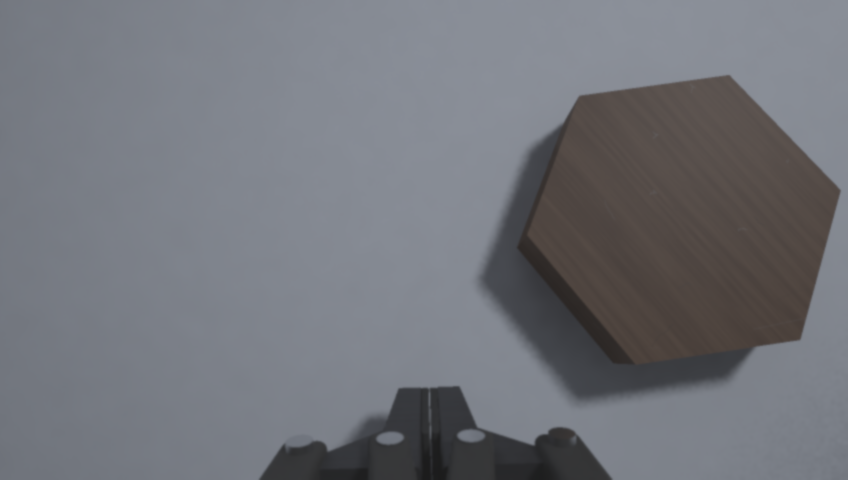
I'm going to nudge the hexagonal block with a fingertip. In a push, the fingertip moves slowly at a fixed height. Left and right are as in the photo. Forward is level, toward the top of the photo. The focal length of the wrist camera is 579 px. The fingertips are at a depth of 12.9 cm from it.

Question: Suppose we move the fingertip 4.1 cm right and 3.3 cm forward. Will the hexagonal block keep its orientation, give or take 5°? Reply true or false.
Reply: true

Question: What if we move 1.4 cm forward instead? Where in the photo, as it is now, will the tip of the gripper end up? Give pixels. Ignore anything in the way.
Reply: (430, 358)

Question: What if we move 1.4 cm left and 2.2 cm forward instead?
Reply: (368, 323)

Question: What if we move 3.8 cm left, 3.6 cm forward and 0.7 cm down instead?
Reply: (275, 268)
